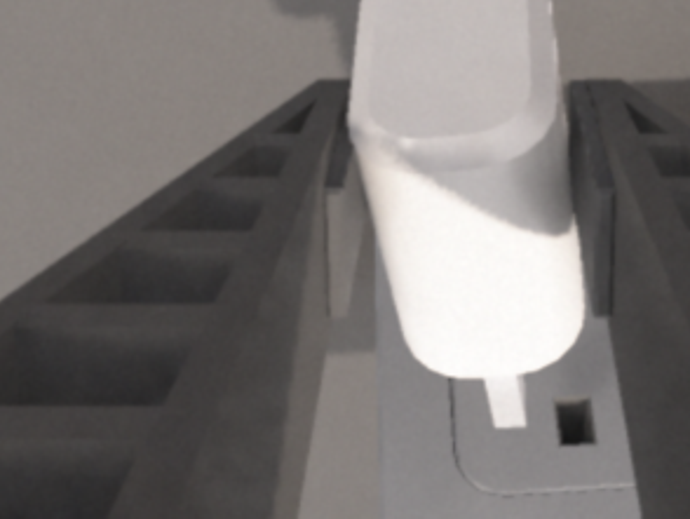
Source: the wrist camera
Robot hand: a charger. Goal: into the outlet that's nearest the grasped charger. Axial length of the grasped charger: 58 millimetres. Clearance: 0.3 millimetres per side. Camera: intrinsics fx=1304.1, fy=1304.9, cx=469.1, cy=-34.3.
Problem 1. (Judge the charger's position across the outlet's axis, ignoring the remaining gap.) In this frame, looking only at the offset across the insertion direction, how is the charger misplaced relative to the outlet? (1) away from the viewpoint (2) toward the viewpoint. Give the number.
2
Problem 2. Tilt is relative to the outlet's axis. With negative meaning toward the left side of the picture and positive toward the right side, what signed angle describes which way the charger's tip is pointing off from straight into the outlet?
+8°
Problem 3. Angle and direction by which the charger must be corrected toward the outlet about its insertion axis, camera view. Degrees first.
4° counterclockwise
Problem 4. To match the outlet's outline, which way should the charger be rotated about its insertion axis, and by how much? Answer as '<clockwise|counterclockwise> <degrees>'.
counterclockwise 4
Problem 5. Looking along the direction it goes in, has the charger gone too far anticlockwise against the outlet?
No
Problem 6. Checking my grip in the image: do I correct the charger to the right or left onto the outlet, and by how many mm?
Right, 8.2 mm
